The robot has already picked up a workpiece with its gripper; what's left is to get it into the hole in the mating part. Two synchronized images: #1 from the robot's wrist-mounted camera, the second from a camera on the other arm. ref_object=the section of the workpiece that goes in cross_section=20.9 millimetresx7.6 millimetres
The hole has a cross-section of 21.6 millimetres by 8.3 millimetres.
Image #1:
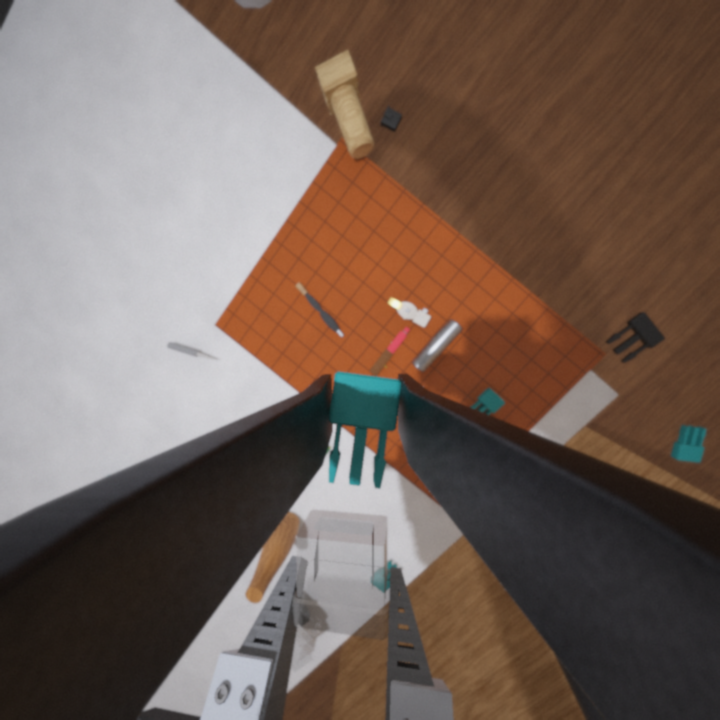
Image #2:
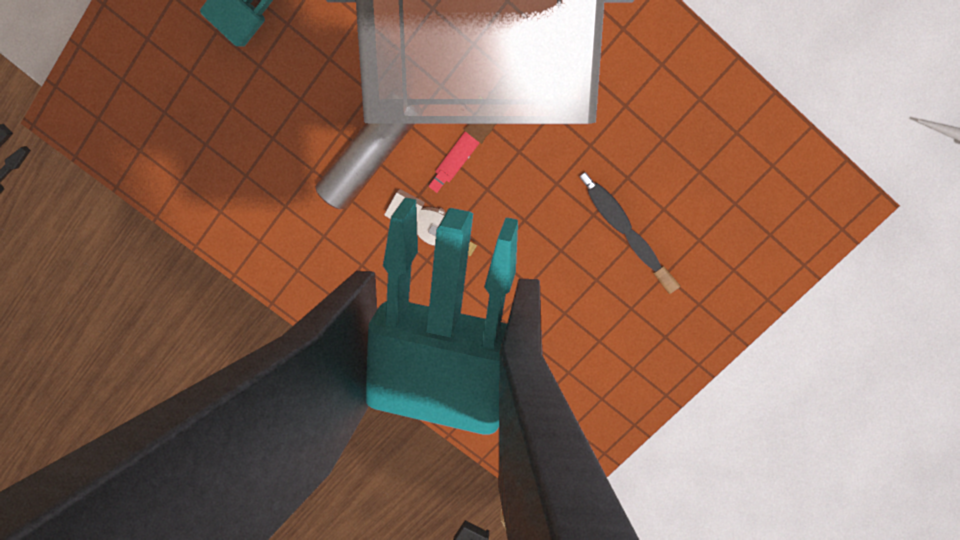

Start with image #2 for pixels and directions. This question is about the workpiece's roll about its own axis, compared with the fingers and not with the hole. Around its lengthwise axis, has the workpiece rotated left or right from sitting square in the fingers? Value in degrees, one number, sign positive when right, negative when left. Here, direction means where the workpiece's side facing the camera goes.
-4
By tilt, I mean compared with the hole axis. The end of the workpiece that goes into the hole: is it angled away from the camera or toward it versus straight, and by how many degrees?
Toward the camera, 8°
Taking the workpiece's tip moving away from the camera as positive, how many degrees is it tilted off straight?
-8°
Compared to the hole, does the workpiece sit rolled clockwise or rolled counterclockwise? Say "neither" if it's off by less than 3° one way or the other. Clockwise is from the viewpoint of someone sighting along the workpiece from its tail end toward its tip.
counterclockwise
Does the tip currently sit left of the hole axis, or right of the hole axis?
left
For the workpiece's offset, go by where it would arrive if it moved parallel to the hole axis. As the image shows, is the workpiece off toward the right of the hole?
No
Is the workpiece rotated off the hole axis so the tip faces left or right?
right
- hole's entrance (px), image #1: (344, 525)
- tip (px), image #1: (354, 482)
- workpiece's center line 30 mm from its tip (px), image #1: (365, 400)
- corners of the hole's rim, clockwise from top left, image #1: (319, 516), (374, 521), (371, 535), (312, 529)
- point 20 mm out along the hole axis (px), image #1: (344, 472)
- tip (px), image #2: (455, 218)
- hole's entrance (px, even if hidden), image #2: (479, 110)
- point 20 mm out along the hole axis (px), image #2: (479, 238)
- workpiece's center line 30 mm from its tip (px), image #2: (439, 366)
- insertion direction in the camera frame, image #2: [0.00, -0.91, -0.41]
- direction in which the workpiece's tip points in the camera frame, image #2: [0.12, -0.84, -0.52]
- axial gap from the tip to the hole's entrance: 16.7 mm
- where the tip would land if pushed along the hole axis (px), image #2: (453, 110)
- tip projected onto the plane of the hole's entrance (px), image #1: (354, 526)
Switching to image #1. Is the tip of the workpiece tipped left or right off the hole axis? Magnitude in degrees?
left, 8°
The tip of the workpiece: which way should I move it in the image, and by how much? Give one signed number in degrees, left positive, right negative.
-8°
